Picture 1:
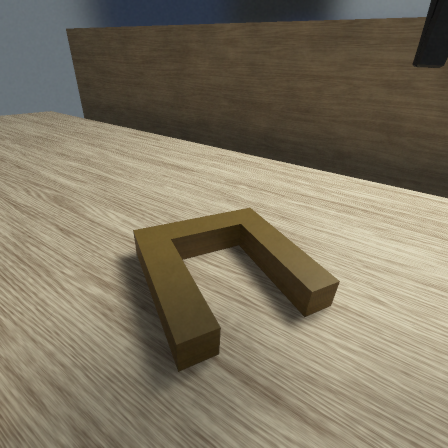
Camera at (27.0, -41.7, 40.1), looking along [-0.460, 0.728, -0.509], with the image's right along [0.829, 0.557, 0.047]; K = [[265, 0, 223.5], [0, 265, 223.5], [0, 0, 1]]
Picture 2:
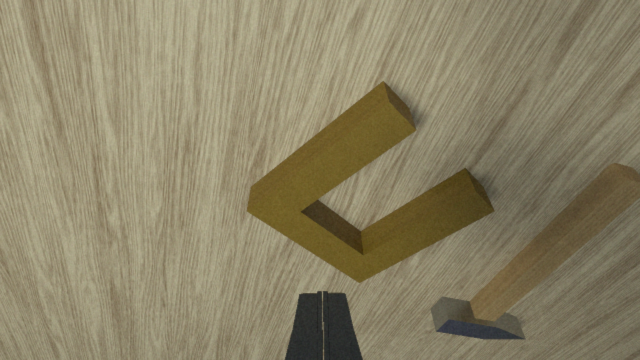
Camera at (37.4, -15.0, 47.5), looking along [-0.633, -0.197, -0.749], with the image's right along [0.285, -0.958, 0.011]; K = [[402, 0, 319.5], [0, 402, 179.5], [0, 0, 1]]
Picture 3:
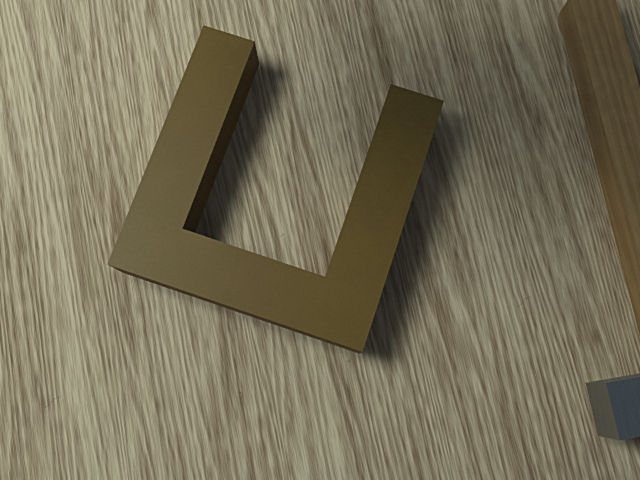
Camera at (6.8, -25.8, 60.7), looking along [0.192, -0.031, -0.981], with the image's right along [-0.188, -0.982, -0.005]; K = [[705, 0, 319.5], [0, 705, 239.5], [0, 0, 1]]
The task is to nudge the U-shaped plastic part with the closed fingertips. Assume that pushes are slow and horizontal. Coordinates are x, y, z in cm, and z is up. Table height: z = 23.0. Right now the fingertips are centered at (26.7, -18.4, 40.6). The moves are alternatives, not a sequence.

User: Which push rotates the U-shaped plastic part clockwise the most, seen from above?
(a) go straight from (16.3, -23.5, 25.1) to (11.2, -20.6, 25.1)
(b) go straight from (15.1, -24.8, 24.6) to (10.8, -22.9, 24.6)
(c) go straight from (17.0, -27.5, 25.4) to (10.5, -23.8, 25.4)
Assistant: (c)
